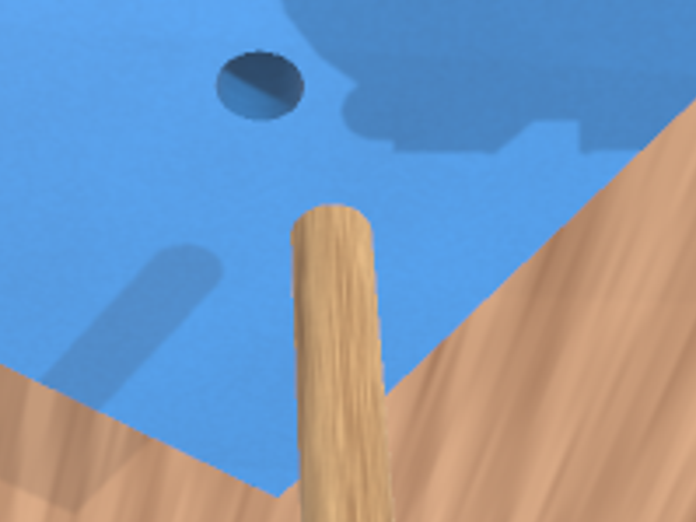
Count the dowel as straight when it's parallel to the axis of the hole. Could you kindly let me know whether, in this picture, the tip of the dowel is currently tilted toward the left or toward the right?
The tip is tilted toward the left.
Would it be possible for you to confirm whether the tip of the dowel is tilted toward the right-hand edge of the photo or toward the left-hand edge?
It is tilted toward the left-hand edge.
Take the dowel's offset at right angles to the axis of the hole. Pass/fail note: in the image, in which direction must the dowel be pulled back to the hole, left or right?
Left
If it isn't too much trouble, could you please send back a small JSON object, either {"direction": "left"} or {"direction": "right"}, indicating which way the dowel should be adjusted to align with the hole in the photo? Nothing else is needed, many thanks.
{"direction": "left"}
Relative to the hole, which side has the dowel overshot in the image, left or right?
Right
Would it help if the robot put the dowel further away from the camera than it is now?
No
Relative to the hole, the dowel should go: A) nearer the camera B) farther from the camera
A
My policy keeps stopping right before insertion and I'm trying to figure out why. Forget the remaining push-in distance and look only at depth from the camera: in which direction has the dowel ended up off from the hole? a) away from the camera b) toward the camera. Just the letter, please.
a
